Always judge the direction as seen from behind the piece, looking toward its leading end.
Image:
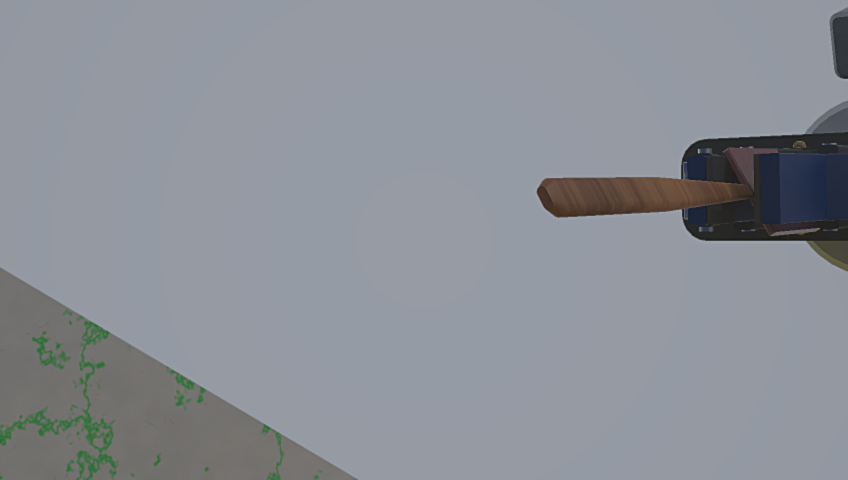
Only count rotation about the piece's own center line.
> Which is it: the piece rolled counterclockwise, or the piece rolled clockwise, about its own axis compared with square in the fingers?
Clockwise

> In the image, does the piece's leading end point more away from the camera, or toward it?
Toward
